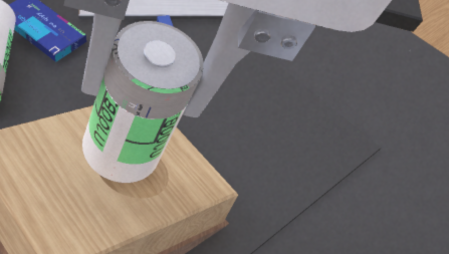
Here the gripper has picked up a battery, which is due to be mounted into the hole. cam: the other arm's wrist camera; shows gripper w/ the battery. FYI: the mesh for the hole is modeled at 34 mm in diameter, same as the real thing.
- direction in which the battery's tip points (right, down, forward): [-0.29, 0.61, 0.74]
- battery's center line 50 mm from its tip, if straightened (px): [155, 55]
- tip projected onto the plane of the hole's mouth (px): [108, 185]
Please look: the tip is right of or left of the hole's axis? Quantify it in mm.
left, 8.1 mm
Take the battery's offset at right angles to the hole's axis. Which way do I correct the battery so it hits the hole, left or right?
right
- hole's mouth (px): [133, 169]
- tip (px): [121, 148]
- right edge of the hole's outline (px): [167, 182]
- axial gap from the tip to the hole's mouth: 23.0 mm
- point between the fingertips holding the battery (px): [141, 101]
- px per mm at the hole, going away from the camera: 1.5
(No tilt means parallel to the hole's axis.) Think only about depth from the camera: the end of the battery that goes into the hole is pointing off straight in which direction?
Away from the camera
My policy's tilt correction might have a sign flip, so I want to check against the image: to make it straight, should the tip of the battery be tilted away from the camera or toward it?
The tip should be tilted toward the camera.
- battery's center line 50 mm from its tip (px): [151, 74]
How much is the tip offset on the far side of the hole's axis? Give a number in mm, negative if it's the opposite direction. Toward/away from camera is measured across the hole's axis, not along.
-14.8
